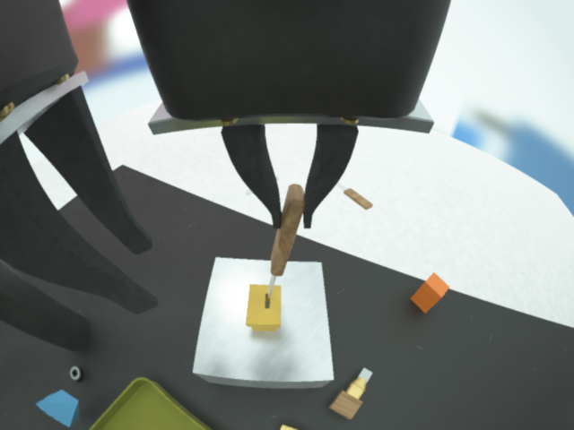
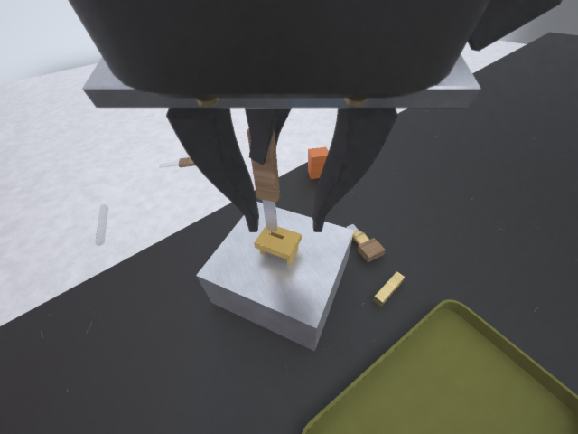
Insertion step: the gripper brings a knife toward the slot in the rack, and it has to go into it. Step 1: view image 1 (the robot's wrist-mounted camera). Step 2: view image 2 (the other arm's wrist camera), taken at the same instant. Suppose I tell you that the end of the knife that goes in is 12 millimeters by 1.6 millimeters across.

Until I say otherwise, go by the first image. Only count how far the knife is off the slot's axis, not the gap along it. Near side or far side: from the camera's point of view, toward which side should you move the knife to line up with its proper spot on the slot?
Near side

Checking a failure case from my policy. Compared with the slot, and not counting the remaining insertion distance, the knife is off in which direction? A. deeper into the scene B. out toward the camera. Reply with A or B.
A

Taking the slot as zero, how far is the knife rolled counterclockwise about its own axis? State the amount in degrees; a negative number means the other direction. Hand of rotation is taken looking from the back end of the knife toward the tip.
+0.8

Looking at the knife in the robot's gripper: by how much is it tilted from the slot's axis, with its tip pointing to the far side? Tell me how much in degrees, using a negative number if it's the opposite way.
-4.2

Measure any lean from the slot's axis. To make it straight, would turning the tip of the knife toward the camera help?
No

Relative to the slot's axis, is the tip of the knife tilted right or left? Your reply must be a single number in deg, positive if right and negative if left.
-9.3

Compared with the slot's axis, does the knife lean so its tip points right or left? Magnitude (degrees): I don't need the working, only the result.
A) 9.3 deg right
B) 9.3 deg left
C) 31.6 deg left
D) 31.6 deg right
B
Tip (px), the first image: [268, 293]
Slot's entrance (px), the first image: [267, 300]
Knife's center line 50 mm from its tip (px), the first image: [280, 252]
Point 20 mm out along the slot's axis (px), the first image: [267, 288]
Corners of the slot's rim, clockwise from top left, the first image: [265, 293], [270, 293], [269, 308], [264, 308]
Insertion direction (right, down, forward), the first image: [-0.08, 0.75, 0.65]
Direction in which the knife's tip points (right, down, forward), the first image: [-0.23, 0.79, 0.57]
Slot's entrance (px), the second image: [276, 235]
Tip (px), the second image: [272, 230]
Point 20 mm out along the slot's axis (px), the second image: [274, 221]
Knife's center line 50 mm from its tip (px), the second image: [266, 184]
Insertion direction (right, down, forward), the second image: [0.04, 0.69, 0.72]
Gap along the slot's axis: 4 mm
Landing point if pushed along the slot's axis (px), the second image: [272, 233]
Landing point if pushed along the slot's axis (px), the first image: [268, 295]

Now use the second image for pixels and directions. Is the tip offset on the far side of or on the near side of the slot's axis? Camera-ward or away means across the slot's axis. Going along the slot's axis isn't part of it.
Far side

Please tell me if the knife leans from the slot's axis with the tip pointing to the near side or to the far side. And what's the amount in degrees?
Near side, 10.2 deg
